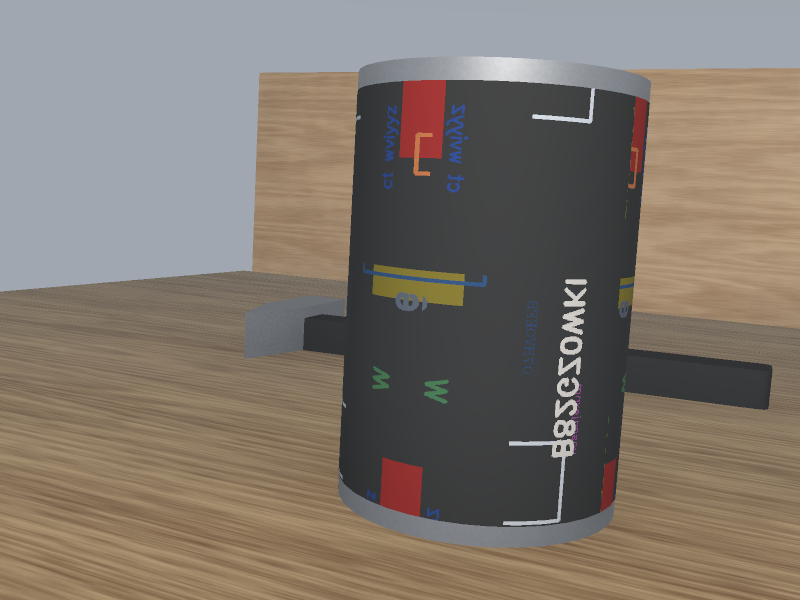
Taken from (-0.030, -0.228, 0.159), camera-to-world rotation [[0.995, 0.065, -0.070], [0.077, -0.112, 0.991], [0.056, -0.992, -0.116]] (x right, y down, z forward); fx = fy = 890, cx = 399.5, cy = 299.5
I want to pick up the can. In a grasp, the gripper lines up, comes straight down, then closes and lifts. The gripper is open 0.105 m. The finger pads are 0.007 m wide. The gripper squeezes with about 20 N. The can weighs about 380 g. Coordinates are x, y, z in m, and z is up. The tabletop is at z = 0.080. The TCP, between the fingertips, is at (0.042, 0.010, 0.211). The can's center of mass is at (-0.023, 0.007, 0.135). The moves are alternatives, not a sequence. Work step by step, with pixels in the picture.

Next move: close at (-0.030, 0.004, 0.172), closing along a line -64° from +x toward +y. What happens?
Open fingertips: (399, 153) and (588, 141)
Their height above the table: 0.092 m
Way in: clear.
The fingers overlap it by 0.018 m from their tips.
Width at the pads: 0.072 m
Once gripped, the pads press on it about 5° from head-on.
Weight: about 380 g
Center of mass: (488, 292), 0.007 m horizontally from the middle of where it's gripped
The pads can hold that.
Answer: It's held firmly, and lifts cleanly.

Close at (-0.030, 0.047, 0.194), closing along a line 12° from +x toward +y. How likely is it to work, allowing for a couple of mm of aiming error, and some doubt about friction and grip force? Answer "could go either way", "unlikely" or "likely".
Open fingertips: (301, 70) and (642, 95)
Their height above the table: 0.114 m
Way in: clear.
Between the pads: nothing. They close 0.004 m short of it.
Answer: unlikely

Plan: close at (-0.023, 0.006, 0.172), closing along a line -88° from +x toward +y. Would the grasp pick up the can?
Open fingertips: (517, 136) and (487, 159)
Their height above the table: 0.092 m
Way in: clear.
The fingers overlap it by 0.018 m from their tips.
Width at the pads: 0.073 m
Once gripped, the pads press on it head-on.
Weight: about 380 g
Center of mass: (488, 292), 0.001 m horizontally from the middle of where it's gripped
The pads can hold that.
Answer: Yes.

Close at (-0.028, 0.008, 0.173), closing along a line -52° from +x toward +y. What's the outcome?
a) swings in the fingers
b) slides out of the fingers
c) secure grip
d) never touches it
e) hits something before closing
Open fingertips: (373, 147) and (634, 141)
Their height above the table: 0.093 m
Way in: clear.
The fingers overlap it by 0.017 m from their tips.
Width at the pads: 0.073 m
Once gripped, the pads press on it head-on.
Weight: about 380 g
Center of mass: (488, 292), 0.004 m horizontally from the middle of where it's gripped
The pads can hold that.
Answer: c

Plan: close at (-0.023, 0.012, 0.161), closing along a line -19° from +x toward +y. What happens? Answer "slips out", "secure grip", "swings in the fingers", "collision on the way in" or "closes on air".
Open fingertips: (321, 185) and (703, 206)
Their height above the table: 0.081 m
Way in: clear.
The fingers overlap it by 0.029 m from their tips.
Width at the pads: 0.073 m
Once gripped, the pads press on it head-on.
Weight: about 380 g
Center of mass: (488, 292), 0.005 m horizontally from the middle of where it's gripped
The pads can hold that.
Answer: secure grip
